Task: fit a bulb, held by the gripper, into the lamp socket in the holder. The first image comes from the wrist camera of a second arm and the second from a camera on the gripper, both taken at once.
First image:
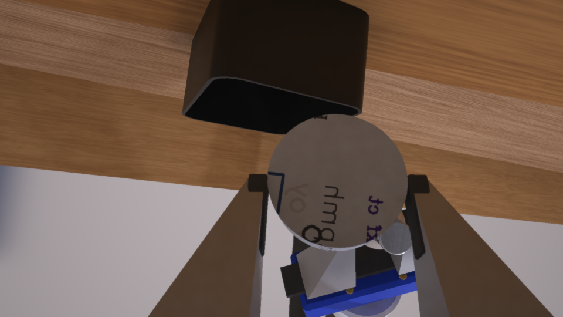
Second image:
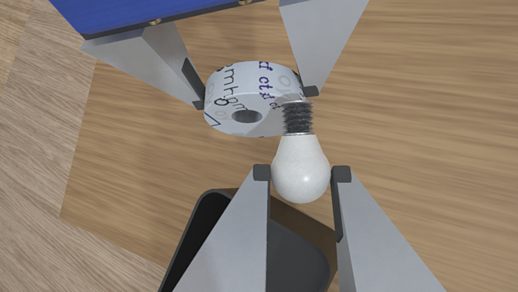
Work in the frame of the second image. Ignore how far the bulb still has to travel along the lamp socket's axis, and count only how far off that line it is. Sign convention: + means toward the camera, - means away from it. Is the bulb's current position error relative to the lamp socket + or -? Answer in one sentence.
The error is +.
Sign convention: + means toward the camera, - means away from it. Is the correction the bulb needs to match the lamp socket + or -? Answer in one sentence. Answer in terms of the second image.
The correction is -.
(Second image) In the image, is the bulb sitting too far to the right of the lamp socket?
Yes
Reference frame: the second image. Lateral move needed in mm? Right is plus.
-23 mm
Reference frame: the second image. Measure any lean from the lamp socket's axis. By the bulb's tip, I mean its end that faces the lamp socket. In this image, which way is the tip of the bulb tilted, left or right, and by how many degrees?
Left, 2.0 degrees
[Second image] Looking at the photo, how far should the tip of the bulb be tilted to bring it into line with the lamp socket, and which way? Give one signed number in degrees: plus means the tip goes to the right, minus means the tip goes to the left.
2.0°
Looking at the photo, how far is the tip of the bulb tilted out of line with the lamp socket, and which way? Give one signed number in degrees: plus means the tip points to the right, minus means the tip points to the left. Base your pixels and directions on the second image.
-2.0°
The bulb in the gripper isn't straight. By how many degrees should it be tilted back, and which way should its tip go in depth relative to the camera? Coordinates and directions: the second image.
20.6°, tip away from the camera
